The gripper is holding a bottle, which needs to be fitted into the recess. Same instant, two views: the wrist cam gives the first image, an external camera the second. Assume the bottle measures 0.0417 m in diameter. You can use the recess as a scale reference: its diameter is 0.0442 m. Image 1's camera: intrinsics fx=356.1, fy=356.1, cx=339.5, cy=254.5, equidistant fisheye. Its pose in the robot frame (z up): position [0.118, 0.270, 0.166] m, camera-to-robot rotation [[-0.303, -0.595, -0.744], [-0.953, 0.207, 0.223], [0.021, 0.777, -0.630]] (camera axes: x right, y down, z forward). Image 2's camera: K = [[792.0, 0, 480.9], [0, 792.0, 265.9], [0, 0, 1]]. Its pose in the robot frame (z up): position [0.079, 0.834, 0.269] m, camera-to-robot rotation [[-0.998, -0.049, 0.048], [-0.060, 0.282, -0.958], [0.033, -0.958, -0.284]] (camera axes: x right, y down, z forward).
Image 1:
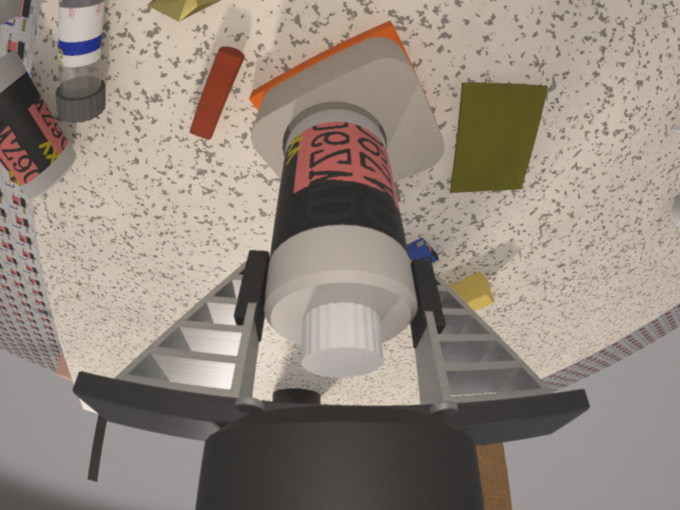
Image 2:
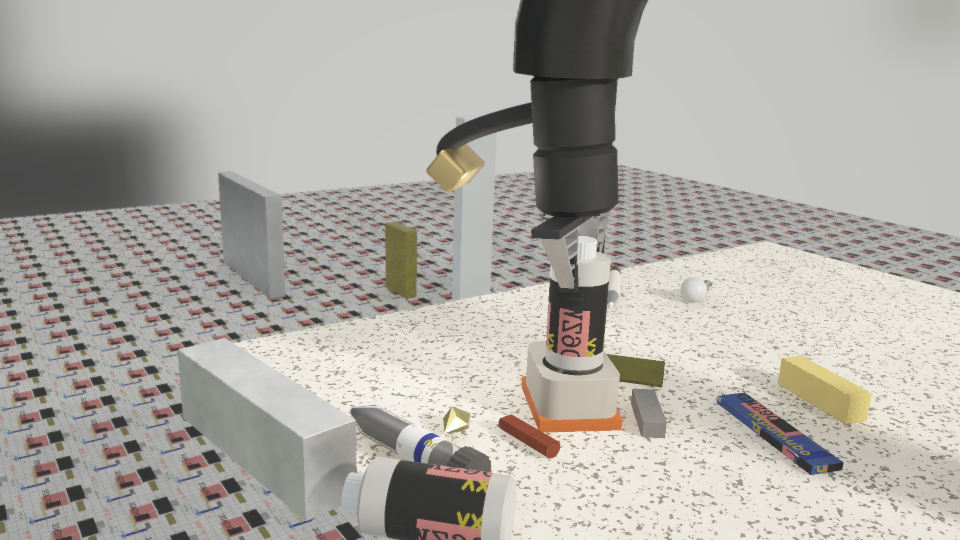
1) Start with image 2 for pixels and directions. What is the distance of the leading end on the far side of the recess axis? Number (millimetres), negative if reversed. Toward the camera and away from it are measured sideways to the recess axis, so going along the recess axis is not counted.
0.3

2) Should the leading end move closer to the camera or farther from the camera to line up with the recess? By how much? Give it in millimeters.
closer, 0.3 mm

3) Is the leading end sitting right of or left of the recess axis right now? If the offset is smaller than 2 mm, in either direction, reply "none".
none

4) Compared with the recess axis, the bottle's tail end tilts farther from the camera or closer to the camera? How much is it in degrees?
0°
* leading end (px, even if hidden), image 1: (335, 150)
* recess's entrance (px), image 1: (334, 147)
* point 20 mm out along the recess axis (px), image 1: (335, 177)
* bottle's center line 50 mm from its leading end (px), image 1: (338, 239)
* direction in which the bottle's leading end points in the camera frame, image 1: [-0.03, -0.77, 0.63]
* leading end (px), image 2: (573, 361)
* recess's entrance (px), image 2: (572, 362)
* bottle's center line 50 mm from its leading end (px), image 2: (578, 296)
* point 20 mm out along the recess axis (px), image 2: (574, 337)
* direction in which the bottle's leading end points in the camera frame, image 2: [-0.03, 0.96, 0.28]
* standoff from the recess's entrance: 1.2 mm
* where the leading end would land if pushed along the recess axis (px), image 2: (573, 362)
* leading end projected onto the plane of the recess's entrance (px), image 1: (335, 149)
